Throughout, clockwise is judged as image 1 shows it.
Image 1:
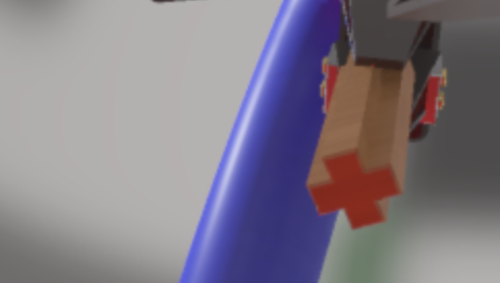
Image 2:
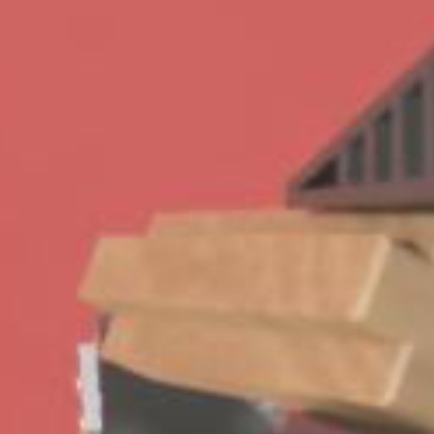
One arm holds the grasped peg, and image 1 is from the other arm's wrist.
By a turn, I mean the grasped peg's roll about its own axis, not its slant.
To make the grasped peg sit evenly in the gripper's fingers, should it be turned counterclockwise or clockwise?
clockwise

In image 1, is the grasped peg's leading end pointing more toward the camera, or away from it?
toward
